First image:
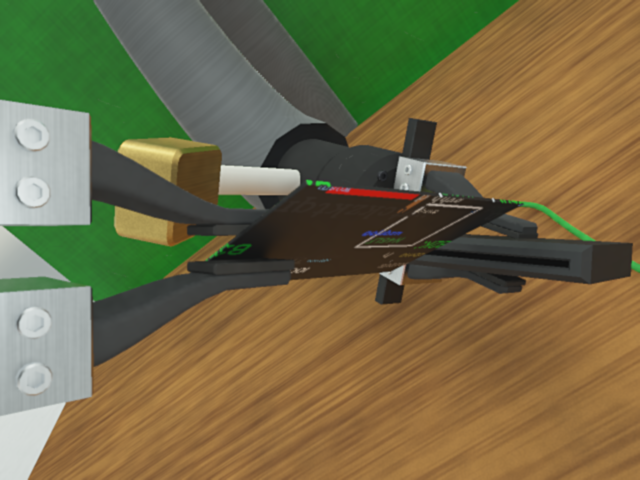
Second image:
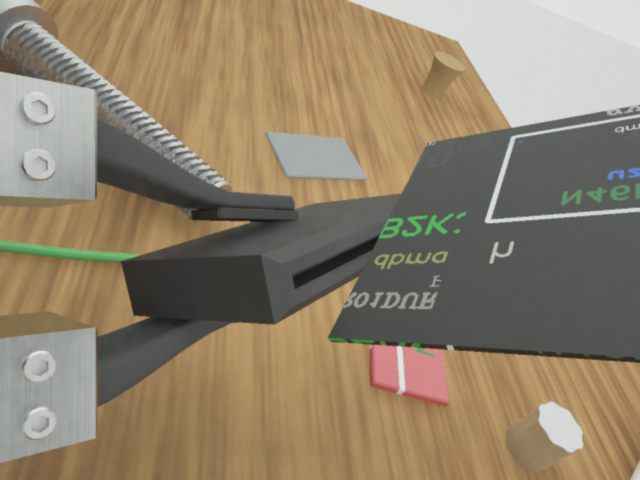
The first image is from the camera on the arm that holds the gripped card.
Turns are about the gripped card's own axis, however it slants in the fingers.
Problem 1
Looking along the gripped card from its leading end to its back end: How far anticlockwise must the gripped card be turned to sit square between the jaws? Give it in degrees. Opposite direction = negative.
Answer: 25

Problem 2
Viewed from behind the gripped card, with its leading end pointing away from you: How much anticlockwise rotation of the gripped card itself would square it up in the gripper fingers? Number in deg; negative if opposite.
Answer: -25

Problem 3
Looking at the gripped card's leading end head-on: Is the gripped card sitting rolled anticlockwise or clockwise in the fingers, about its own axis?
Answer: Clockwise
